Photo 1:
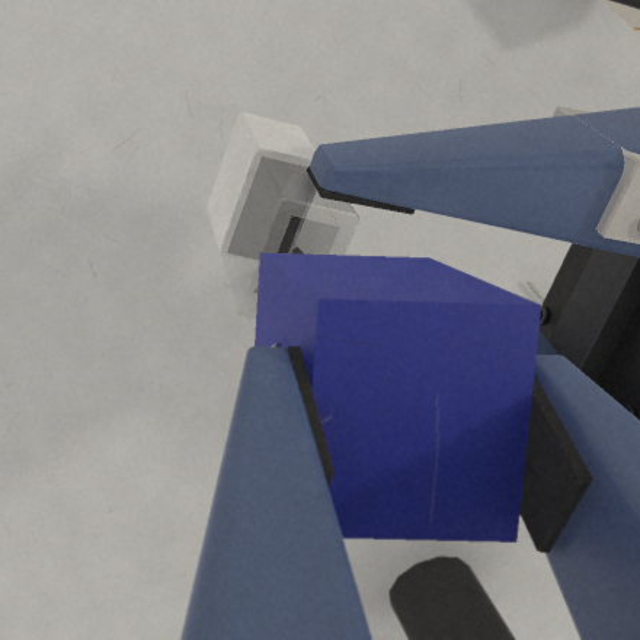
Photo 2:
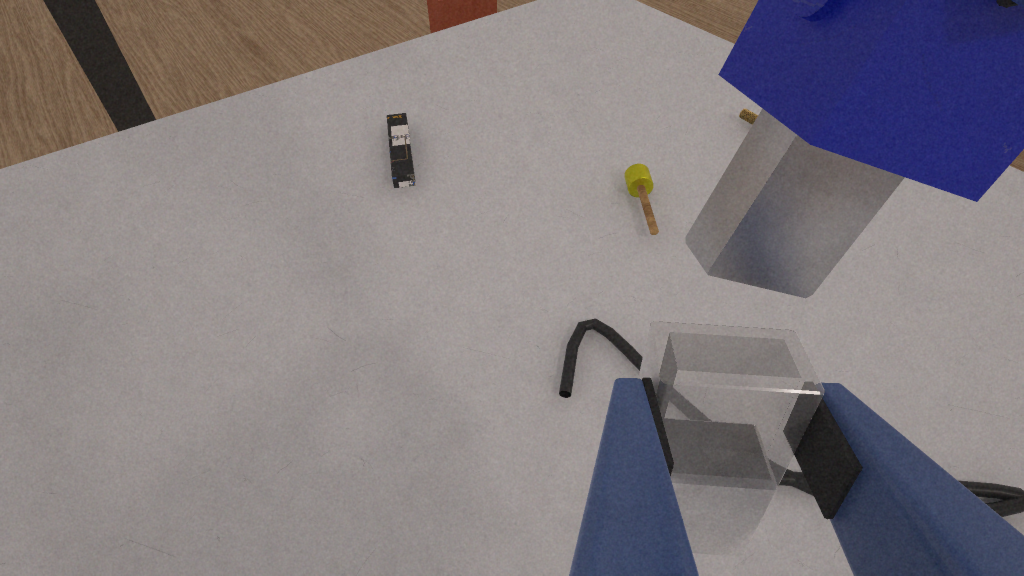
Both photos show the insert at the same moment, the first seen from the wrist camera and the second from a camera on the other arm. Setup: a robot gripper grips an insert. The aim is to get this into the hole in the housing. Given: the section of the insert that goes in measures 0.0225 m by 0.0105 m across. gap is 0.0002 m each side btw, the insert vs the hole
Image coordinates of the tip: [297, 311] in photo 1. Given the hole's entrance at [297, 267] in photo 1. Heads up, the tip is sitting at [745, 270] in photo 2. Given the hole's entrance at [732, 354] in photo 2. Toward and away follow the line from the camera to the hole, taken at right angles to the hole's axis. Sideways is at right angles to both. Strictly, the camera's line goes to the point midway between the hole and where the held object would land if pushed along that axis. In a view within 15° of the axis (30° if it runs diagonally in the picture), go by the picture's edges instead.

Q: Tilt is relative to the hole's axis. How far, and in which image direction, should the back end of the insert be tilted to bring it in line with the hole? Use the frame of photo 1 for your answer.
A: 9° to the left
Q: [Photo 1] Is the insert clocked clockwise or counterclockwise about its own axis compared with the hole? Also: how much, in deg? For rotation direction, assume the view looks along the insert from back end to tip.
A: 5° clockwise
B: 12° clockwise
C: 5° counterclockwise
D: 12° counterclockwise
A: D
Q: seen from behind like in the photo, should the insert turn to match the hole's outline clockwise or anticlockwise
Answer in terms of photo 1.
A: clockwise
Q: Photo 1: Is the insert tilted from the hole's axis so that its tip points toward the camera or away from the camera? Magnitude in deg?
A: 16° away
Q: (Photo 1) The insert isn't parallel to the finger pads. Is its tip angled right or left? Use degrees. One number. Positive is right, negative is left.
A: 0
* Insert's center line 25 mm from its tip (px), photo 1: [335, 345]
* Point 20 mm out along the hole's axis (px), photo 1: [319, 316]
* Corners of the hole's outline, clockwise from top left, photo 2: [669, 331], [784, 339], [801, 378], [677, 370]
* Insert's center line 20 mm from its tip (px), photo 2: [812, 173]
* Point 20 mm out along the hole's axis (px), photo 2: [762, 269]
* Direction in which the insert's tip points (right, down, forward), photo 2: [-0.34, 0.78, 0.53]
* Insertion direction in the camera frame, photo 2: [-0.03, 0.80, 0.60]
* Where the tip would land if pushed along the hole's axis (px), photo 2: [722, 341]
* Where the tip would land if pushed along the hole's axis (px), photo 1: [280, 269]
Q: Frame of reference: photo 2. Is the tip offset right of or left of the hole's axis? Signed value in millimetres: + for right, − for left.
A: -2.6
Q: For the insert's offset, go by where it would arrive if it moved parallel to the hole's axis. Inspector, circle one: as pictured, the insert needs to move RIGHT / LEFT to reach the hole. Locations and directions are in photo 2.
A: Right
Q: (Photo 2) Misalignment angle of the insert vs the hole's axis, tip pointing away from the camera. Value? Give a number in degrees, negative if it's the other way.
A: -11
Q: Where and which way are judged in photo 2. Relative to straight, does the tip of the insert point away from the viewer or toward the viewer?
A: toward
